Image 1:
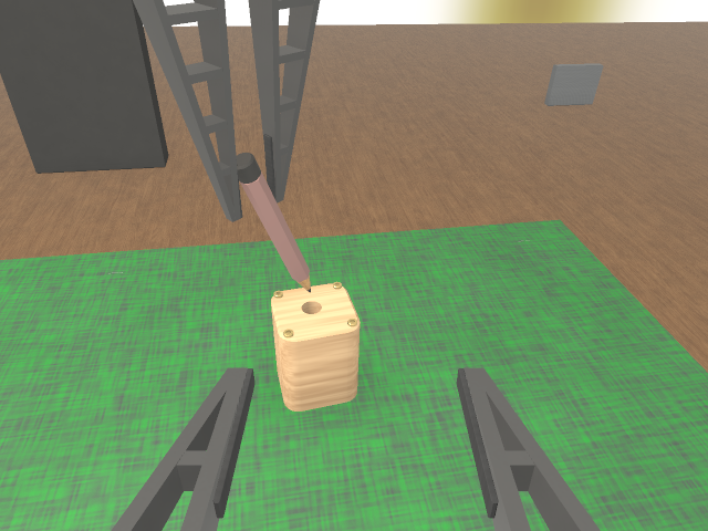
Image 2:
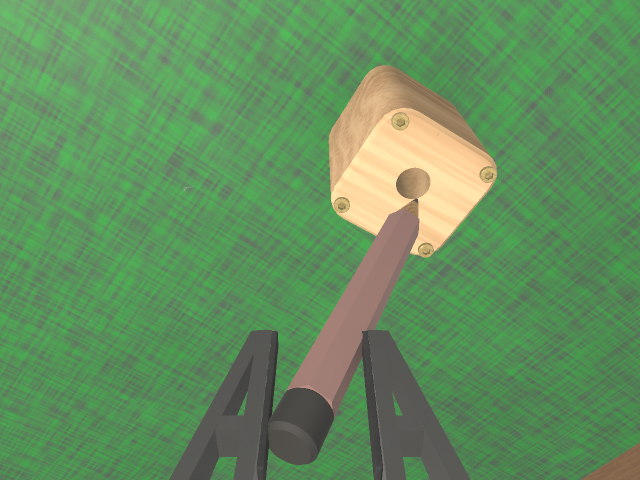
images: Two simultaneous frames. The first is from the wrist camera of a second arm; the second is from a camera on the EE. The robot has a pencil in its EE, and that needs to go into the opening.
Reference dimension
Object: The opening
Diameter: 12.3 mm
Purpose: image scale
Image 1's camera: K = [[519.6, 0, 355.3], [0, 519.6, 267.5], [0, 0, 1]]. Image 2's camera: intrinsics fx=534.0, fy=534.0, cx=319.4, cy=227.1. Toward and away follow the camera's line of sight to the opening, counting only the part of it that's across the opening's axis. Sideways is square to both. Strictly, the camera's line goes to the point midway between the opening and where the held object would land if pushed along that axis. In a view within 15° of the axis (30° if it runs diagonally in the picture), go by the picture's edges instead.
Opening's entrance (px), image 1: (311, 307)
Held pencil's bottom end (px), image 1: (310, 292)
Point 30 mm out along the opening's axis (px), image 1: (310, 267)
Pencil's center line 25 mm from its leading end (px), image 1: (297, 266)
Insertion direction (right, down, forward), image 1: [-0.02, 0.81, 0.58]
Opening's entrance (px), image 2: (413, 183)
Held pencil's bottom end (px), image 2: (416, 199)
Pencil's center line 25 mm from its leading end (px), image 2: (397, 235)
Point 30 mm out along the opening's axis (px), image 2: (428, 225)
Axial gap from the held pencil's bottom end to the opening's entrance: 1.25 cm
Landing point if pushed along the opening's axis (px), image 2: (411, 183)
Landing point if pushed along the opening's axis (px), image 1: (310, 308)

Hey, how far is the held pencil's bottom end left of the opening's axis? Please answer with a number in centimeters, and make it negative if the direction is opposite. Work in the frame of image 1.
+0.06

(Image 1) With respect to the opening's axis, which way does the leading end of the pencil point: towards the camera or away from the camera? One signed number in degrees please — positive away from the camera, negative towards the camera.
+15

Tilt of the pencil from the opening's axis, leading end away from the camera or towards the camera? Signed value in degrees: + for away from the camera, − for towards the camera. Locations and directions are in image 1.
+15

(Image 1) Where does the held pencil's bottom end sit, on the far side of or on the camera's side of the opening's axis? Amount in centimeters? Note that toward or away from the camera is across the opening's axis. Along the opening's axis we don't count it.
0.06 cm to the camera's side

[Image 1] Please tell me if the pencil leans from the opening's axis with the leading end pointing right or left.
Right

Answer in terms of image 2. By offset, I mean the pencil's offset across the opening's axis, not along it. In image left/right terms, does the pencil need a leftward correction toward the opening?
No

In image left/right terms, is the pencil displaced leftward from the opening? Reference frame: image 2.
Yes
